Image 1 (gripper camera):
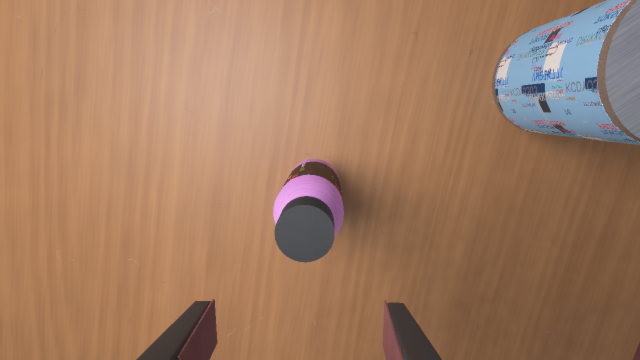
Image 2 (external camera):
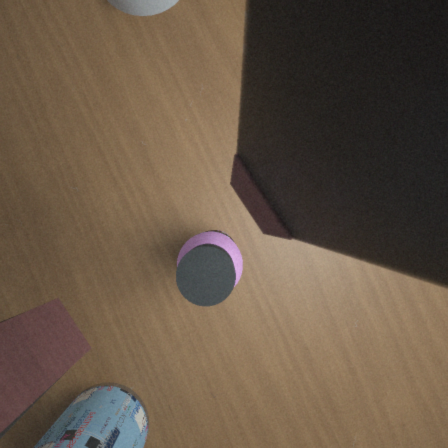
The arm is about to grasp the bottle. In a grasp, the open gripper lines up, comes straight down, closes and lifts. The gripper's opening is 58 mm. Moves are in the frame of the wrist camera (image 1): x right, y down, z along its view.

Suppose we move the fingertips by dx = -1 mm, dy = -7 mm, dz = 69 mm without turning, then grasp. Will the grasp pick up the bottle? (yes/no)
no
